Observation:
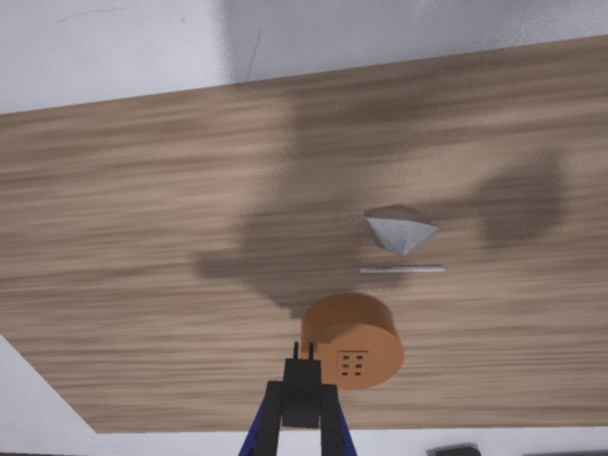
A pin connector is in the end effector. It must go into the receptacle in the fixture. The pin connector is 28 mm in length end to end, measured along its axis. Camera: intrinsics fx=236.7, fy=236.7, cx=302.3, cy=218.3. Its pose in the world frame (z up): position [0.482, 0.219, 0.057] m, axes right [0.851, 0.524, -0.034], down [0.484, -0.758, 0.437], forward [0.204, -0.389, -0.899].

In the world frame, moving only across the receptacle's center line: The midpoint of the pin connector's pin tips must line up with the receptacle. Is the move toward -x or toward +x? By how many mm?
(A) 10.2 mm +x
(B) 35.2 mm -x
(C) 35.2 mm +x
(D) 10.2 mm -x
C
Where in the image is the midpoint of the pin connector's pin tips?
(303, 355)
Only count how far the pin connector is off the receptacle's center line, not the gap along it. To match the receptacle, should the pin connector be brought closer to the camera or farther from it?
Farther
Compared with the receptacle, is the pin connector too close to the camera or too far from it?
Too close
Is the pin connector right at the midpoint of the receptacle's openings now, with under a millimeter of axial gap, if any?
no
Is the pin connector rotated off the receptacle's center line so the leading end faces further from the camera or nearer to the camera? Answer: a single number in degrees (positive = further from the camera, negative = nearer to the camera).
10
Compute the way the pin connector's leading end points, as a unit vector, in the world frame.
[0.09, -0.14, -0.99]
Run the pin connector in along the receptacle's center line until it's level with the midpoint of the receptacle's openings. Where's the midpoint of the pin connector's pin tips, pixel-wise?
(303, 344)
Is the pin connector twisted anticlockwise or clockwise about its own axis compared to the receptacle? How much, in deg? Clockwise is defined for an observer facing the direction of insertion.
clockwise, 3°
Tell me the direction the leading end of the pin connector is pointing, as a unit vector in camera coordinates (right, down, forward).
[0.04, -0.28, 0.96]
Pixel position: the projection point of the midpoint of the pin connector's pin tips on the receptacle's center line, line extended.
(354, 378)
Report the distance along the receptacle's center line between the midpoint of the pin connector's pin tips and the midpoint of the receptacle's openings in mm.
7.0 mm
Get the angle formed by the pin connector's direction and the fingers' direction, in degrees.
0°
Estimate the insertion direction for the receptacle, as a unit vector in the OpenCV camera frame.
[0.03, -0.44, 0.90]
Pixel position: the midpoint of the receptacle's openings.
(352, 366)
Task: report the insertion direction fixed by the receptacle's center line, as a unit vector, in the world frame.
[0.00, 0.00, -1.00]
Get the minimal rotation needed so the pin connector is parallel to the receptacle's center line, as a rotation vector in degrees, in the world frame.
[8, 5, 0]
